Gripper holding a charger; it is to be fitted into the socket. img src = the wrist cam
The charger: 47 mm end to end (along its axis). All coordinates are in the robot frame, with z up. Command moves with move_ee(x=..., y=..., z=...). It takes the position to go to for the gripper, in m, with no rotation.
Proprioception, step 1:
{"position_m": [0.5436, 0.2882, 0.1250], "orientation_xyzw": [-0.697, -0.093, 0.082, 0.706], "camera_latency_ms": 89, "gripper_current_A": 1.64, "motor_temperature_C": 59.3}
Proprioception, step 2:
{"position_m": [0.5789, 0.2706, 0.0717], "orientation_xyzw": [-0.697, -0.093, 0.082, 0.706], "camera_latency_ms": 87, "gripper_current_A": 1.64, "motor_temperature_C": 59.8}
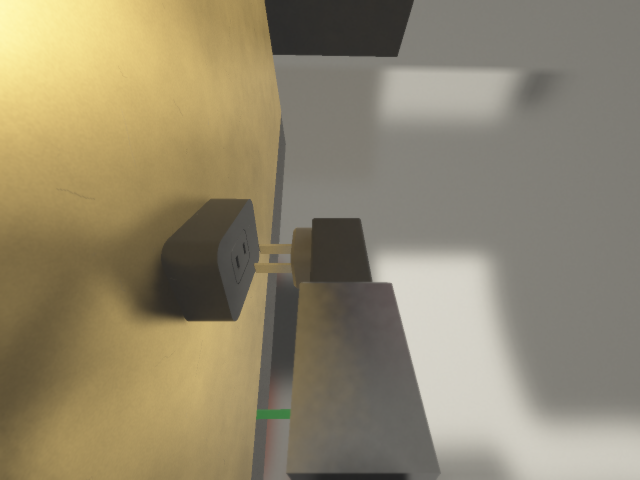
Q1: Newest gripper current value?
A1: 1.64 A

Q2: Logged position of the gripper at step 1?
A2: [0.5436, 0.2882, 0.1250]

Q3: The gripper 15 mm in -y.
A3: move_ee(x=0.5789, y=0.2556, z=0.0717)
